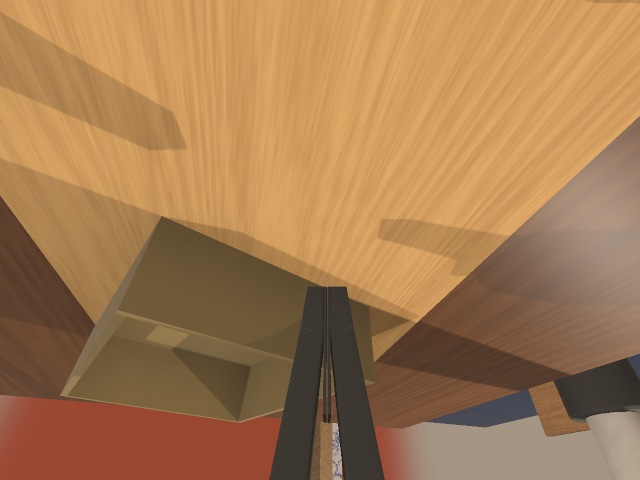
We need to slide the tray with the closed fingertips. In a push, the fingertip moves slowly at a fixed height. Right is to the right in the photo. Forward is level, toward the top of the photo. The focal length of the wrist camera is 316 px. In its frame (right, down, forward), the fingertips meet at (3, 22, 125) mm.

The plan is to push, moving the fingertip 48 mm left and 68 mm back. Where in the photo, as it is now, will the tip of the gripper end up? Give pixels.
(240, 355)

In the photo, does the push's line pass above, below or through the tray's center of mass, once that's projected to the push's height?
Through it

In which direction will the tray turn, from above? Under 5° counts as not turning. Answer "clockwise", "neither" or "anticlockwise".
neither

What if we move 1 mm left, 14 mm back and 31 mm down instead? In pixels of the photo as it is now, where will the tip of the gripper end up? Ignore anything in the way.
(324, 254)

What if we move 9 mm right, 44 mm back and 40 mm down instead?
(341, 274)

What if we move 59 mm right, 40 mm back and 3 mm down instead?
(444, 333)

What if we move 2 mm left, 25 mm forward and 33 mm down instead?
(323, 191)
